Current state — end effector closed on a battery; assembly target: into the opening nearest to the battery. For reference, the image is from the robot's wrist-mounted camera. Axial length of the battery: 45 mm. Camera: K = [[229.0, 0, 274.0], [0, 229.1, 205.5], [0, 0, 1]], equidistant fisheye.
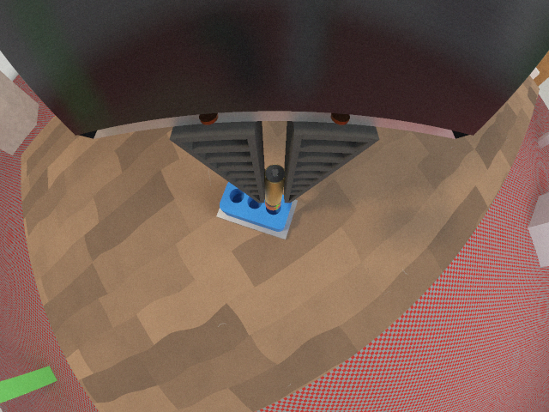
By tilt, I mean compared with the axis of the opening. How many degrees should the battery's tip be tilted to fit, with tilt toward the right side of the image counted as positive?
2°

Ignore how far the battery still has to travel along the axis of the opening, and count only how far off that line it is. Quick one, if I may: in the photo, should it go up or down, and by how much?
Up, 3.6 mm

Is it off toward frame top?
No

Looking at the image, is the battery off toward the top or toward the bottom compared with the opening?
It's off toward the bottom of the image.

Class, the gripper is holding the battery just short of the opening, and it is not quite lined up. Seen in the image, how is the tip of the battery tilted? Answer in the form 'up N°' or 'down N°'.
down 5°

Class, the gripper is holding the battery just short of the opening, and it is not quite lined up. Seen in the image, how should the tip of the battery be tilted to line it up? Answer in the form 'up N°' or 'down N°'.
up 5°

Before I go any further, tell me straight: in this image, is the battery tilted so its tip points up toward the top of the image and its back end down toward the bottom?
No
